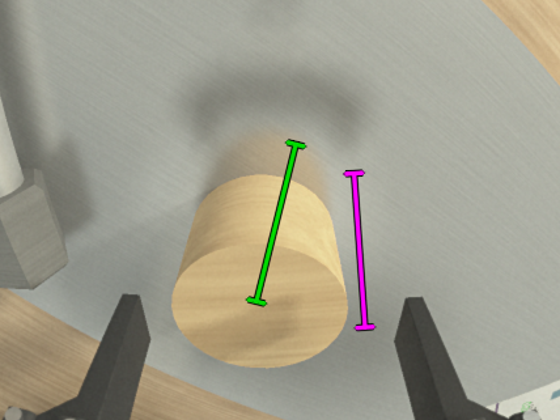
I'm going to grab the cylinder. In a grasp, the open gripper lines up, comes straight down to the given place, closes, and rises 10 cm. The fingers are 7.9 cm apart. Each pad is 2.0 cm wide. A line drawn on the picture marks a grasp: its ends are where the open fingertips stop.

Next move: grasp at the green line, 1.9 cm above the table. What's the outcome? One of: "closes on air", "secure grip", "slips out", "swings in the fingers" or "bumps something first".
bumps something first
